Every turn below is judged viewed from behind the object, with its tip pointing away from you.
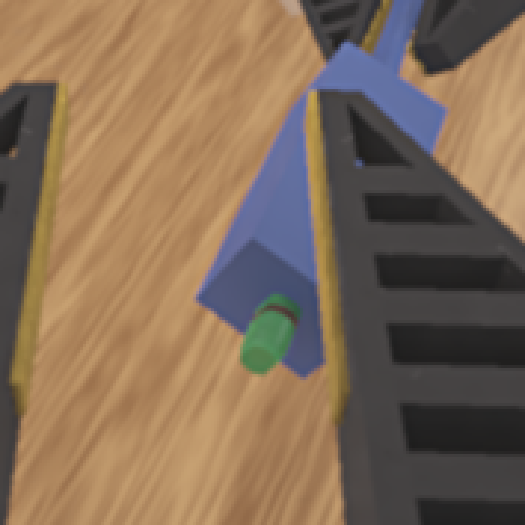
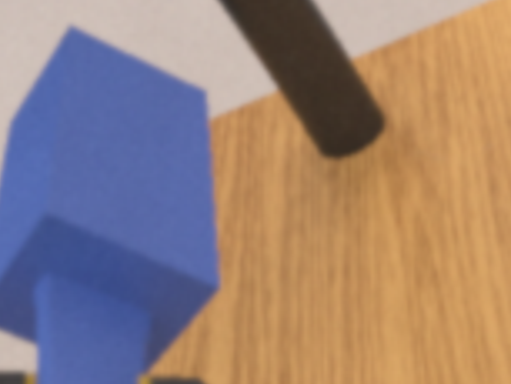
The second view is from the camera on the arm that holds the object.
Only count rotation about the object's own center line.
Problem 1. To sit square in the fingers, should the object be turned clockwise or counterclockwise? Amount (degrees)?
27° counterclockwise
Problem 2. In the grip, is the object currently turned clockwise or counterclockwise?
clockwise
